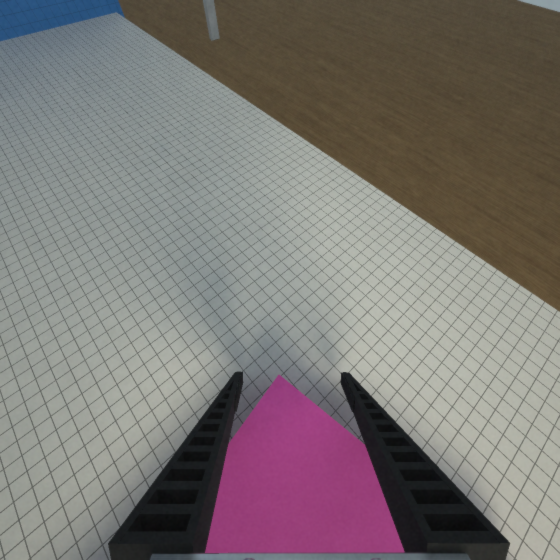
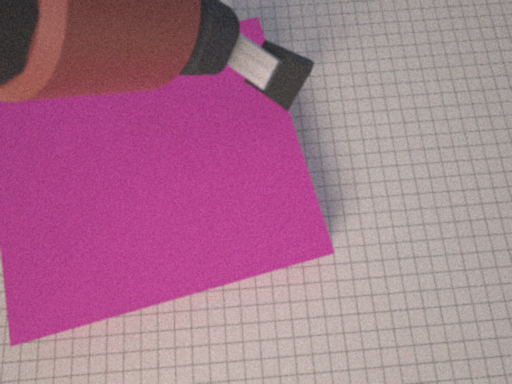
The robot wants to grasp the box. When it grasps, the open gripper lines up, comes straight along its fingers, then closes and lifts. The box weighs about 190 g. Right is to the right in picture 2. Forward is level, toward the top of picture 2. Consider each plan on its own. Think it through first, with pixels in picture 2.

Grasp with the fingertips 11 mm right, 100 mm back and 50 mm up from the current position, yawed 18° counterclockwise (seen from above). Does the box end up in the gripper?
Open fingertips: [231, 128] and [361, 171]
Their height above the table: 62 mm
Way in: clear.
Between the pads: nothing. They close 43 mm short of it.
Answer: No.

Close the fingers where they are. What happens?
Open fingertips: [231, 15] and [305, 63]
Their height above the table: 12 mm
Way in: clear.
The fingers overlap it by 22 mm from their tips.
They meet a corner or a slope.
That's too steep for friction to hold.
Answer: It slips out of the fingers as they lift.
